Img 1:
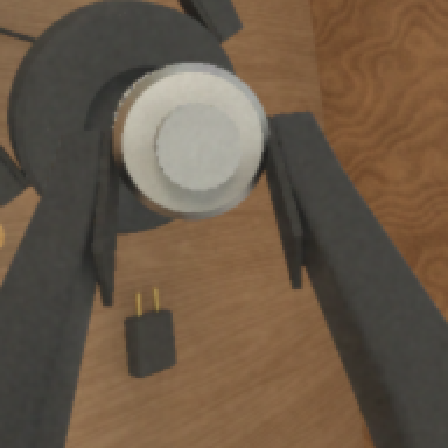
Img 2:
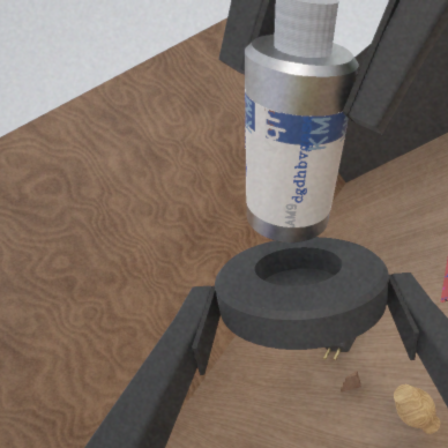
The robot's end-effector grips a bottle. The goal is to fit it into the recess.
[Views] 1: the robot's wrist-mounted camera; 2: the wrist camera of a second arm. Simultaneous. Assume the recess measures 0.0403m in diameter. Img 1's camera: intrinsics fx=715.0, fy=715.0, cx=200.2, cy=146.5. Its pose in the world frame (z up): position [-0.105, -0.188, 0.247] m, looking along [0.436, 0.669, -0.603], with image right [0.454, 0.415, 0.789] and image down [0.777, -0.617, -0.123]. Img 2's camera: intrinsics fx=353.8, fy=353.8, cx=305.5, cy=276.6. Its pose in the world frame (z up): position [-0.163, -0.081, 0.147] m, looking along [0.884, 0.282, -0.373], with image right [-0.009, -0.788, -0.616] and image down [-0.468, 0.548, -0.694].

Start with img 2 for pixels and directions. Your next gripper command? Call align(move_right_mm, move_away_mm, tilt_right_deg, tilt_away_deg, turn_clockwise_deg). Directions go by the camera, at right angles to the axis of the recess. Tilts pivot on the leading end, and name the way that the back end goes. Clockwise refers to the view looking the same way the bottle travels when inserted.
align(3.3, 4.8, -8, 19, 0)
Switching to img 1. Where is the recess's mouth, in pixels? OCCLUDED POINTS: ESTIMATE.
[144, 127]
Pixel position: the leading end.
[171, 126]
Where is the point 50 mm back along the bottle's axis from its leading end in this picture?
[187, 138]
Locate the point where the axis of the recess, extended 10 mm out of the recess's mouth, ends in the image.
[155, 134]
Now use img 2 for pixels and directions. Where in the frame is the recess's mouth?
[298, 264]
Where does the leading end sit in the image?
[287, 219]
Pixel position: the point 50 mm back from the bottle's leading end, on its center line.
[299, 91]
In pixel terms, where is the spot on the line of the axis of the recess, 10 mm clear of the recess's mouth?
[297, 244]
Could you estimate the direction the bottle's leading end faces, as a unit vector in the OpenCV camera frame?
[-0.11, 0.69, 0.72]
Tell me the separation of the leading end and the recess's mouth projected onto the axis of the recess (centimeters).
2.3 cm
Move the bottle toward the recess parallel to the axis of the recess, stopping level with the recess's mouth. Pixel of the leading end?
[291, 269]
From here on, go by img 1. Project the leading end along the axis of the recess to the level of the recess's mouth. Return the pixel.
[144, 110]
